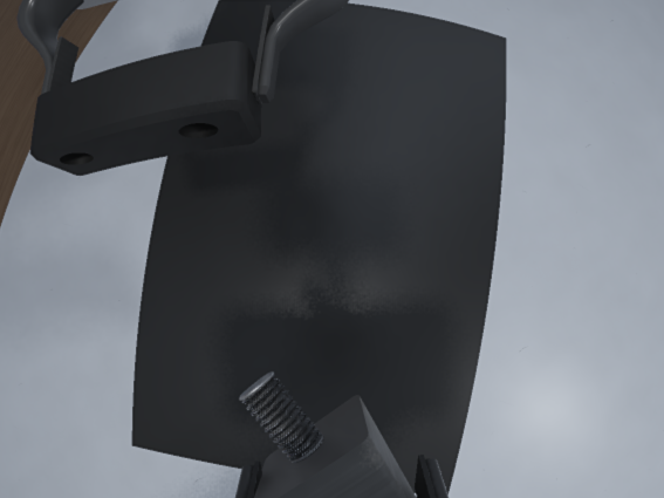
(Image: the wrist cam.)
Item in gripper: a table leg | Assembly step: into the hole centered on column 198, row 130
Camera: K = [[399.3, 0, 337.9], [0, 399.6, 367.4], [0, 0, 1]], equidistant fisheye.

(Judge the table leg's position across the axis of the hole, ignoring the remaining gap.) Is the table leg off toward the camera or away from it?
toward
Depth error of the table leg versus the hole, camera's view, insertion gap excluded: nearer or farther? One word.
nearer
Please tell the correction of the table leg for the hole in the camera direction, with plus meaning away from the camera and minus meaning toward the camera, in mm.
+23.6 mm
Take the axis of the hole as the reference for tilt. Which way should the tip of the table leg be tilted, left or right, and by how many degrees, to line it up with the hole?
Right, 33 degrees
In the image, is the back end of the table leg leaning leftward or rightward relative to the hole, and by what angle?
Rightward, 33°
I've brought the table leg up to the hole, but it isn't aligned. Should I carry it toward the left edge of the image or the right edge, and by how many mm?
The left edge, 11.7 mm
